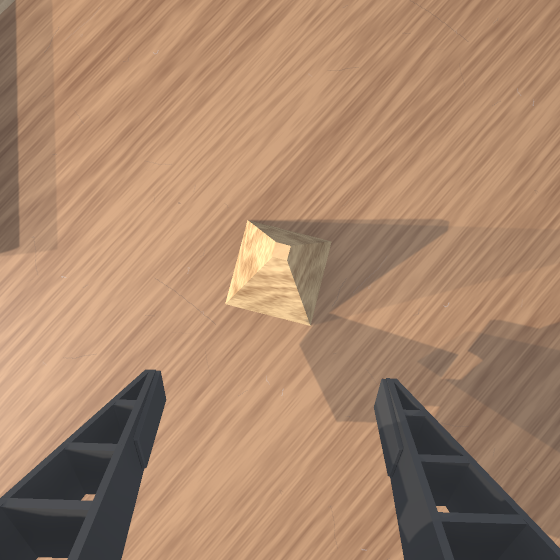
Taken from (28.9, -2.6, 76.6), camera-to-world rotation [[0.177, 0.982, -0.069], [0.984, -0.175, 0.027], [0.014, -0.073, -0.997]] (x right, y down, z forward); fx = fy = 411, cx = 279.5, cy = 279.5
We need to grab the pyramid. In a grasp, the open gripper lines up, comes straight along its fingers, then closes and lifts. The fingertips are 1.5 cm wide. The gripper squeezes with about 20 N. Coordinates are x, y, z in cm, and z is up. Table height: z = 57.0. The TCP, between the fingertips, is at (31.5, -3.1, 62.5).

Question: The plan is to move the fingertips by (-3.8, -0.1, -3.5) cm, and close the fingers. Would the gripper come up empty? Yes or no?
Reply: No
